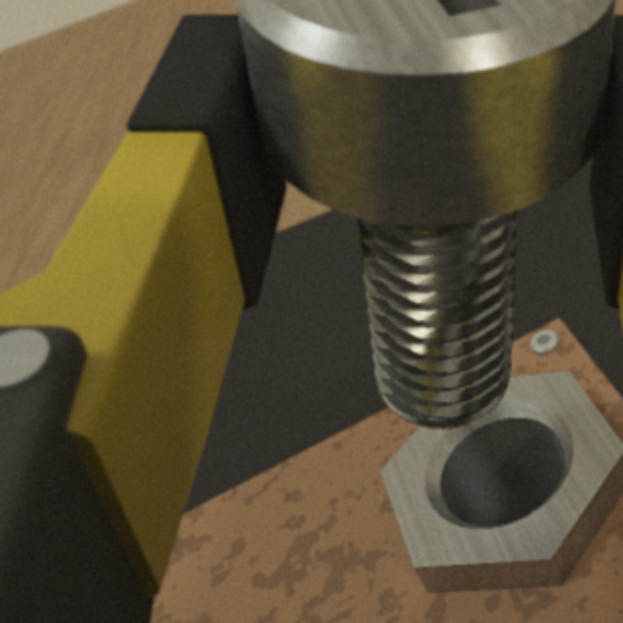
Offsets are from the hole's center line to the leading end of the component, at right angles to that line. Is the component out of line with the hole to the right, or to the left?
left
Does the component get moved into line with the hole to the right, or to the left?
right
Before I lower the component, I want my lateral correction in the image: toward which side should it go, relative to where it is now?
The right.
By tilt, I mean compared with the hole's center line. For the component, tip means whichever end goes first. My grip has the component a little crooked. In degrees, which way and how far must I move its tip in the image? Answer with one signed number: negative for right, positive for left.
-14°
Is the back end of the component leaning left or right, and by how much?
Right, 14°
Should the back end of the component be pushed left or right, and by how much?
Left, 14°
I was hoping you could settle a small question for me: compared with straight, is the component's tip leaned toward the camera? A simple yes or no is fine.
No
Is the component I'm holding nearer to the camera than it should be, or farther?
It's nearer than it should be.
